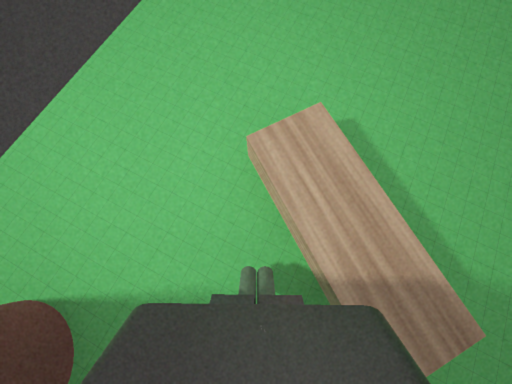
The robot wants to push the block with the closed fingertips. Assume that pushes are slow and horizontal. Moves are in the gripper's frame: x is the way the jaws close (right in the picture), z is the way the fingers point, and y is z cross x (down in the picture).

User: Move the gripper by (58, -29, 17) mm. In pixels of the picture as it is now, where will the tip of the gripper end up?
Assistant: (349, 220)

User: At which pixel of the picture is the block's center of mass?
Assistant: (341, 226)

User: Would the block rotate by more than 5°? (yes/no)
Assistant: no
